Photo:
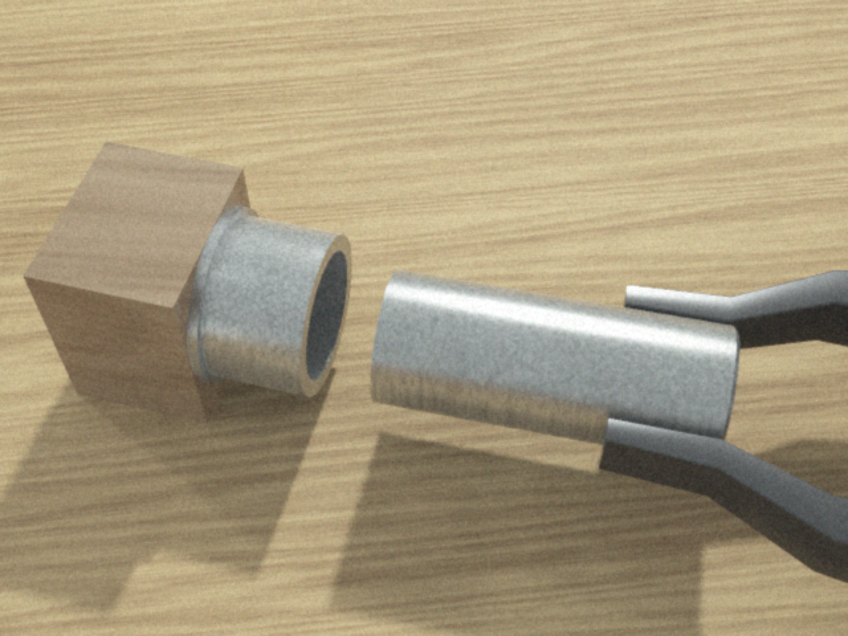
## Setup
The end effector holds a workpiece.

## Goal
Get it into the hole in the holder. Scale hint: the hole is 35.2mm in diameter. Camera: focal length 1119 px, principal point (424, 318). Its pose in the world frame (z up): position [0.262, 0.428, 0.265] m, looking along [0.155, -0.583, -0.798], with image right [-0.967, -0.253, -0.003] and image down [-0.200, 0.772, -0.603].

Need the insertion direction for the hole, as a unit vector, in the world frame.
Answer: [1.00, 0.00, 0.00]
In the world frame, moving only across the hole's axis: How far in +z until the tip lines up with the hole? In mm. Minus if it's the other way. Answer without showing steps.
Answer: -4.5
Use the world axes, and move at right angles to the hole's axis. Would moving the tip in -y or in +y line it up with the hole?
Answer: -y
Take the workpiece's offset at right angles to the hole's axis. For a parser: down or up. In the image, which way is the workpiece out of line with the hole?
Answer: down
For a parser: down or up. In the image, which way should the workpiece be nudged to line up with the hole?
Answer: up
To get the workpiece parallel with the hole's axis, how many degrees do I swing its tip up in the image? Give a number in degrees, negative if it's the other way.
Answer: 2
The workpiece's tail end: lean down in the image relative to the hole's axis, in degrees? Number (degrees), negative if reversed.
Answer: -2
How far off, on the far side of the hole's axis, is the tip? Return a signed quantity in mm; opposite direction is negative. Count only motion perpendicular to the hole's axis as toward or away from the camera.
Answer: -6.9
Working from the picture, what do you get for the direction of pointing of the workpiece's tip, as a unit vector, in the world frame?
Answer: [1.00, 0.04, 0.00]
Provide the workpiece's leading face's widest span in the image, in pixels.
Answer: 135
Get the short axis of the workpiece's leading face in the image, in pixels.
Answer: 22
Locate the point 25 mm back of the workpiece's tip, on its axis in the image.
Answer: (482, 352)
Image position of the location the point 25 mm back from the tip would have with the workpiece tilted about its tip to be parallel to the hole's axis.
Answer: (481, 355)
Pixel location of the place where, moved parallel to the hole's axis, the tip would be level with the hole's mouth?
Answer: (319, 321)
